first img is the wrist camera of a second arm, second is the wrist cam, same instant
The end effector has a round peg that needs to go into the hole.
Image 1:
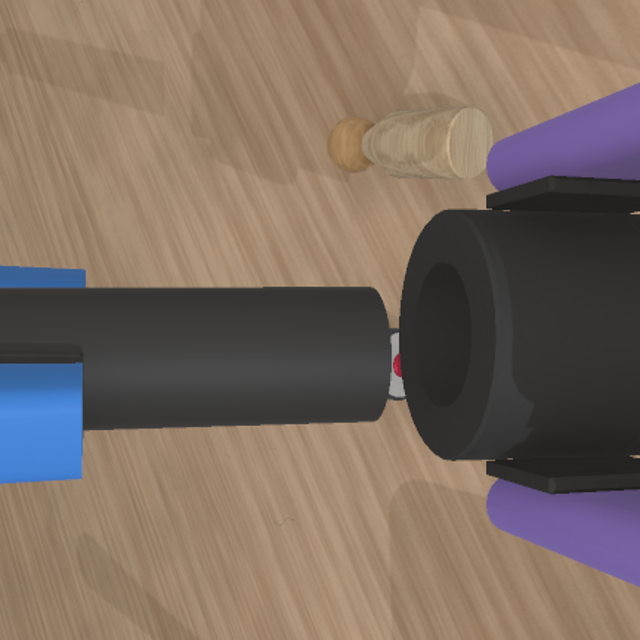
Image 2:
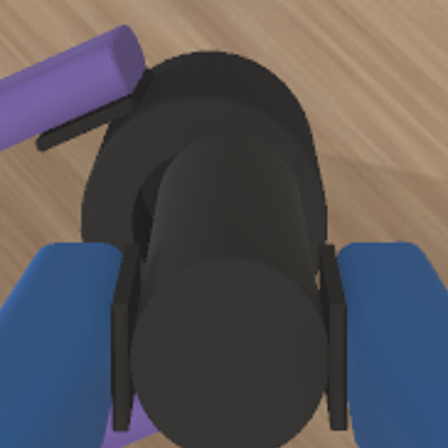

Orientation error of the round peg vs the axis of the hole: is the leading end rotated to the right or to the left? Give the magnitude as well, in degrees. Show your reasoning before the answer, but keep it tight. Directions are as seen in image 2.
Leading end at (229, 205)
50 mm back along its center line: (229, 345)
If it were straight, that would be at (226, 353)
The difference has a component of 3.3 px to the right
At about 10.89 px/mm, that's 3.3 / 10.89 = 0.3 mm
Its rear end leans asin(0.3 / 50) = 0° that way
=> 0°
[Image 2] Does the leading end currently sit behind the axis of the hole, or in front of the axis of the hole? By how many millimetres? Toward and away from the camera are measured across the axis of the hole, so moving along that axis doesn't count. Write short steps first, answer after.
Image 2: leading end at (229, 205), hole at (204, 222)
Image 1: leading end at (370, 354), hole at (440, 334)
Let g be the gap along the axis, d the offset away from image 2's camera, and s the offset to the right in image 2
s ≈ 3.1 mm
In image 2 it looks -2.2 mm out along the axis: 0.27 g + 0.96 d - 0.03 s = -2.2
In image 1 it looks 9.2 mm out along the axis: 0.92 g - 0.18 d + 0.34 s = 9.2
Solving: g = 8.0 mm, d = -4.4 mm
=> 4.4 mm in front
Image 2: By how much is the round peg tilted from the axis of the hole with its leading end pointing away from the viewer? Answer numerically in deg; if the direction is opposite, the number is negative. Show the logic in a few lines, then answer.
If it were straight, the round peg would be seen about 15° from end-on
It's seen about 14° from end-on
Its rear end leans 15 - 14 = 1° toward the viewer, so its leading end points away from the viewer
=> 1
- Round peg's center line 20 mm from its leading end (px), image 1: (220, 356)
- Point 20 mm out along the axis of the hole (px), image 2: (200, 271)
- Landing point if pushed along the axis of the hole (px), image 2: (229, 188)
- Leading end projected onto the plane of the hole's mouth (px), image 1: (426, 354)
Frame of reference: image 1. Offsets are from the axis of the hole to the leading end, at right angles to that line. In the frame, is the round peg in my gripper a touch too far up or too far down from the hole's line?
down
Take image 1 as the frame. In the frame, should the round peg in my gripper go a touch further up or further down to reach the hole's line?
up
